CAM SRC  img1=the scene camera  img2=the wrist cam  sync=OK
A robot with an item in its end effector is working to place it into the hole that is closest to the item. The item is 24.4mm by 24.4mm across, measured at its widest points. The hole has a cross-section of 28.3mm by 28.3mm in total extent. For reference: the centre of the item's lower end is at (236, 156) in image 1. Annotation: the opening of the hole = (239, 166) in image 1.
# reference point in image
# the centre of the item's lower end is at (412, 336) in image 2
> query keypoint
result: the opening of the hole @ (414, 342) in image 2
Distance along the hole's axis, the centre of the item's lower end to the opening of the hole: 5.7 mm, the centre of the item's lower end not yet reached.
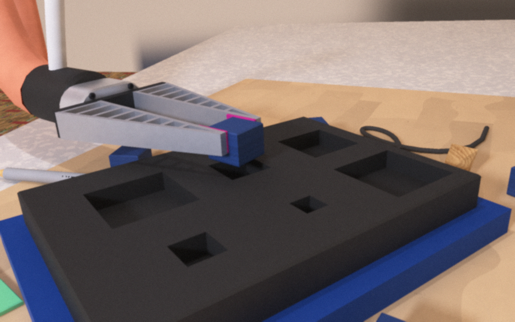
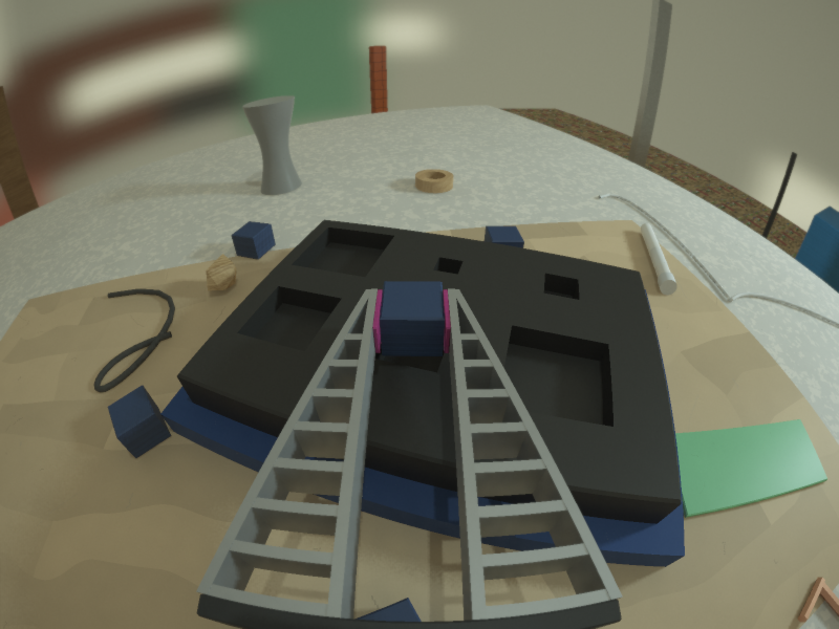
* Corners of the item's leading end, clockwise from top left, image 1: (210, 159), (234, 147), (262, 154), (239, 167)
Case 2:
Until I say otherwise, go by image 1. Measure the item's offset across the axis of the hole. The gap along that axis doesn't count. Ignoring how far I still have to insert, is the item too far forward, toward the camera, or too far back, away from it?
It's too far back.
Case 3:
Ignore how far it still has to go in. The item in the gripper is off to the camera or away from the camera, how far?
Away from the camera, 2.0 mm.
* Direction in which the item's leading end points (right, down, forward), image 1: [0.04, 0.92, 0.39]
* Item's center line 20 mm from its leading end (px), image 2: (412, 299)
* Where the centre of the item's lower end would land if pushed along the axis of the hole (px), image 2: (412, 346)
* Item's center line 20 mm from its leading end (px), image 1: (234, 126)
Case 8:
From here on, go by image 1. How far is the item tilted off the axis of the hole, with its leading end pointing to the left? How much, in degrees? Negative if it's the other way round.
0
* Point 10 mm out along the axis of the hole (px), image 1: (238, 151)
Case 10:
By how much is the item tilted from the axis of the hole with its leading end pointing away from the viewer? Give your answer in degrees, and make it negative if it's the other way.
1
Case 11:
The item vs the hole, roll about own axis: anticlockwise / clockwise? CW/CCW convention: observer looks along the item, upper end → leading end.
Anticlockwise
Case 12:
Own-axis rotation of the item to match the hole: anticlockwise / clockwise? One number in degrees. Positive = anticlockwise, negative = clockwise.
-17
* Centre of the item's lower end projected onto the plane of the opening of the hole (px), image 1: (237, 165)
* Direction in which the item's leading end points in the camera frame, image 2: [-0.01, 0.76, 0.65]
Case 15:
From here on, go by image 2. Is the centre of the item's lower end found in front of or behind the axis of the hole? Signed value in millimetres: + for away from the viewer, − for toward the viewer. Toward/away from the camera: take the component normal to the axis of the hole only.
-2.2
